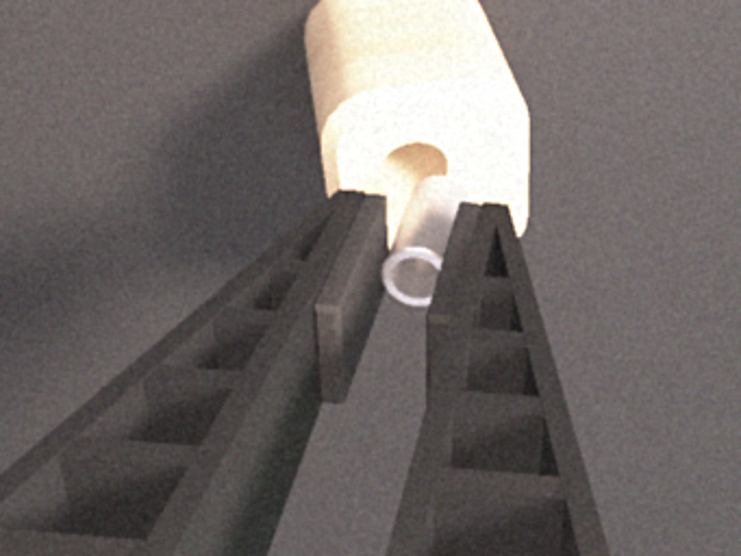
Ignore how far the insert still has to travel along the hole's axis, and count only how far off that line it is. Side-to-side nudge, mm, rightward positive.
-1.9 mm
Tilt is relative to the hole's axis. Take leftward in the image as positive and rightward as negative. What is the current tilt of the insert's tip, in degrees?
-18°
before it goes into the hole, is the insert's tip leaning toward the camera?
no
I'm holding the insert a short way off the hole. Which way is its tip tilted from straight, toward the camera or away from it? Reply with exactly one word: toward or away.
away
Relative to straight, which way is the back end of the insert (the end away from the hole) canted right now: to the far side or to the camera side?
Camera side
